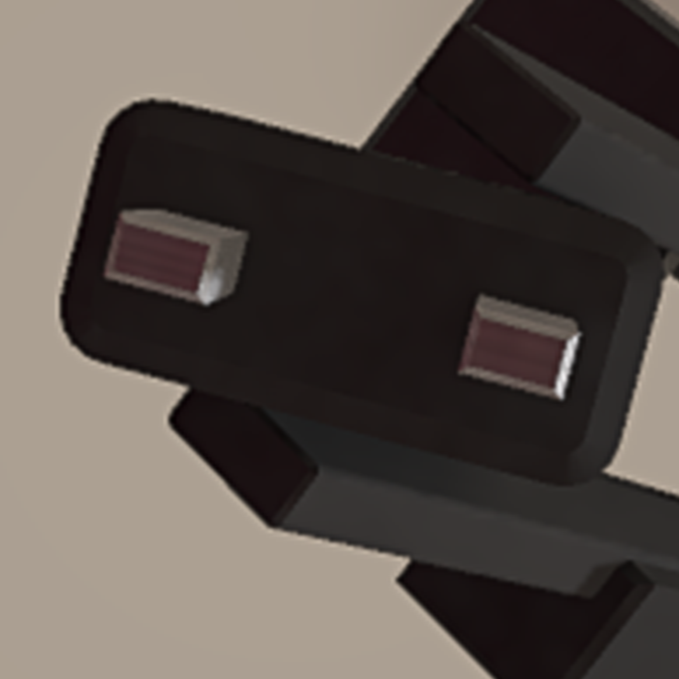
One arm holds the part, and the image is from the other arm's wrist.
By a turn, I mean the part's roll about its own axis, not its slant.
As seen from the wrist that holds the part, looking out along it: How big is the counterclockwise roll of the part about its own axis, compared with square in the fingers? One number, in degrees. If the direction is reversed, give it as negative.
-22

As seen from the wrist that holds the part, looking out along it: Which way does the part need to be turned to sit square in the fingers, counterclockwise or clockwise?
Counterclockwise

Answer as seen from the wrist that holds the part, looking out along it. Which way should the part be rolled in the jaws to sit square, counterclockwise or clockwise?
Counterclockwise

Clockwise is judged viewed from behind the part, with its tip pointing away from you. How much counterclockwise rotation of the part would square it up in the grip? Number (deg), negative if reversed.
22
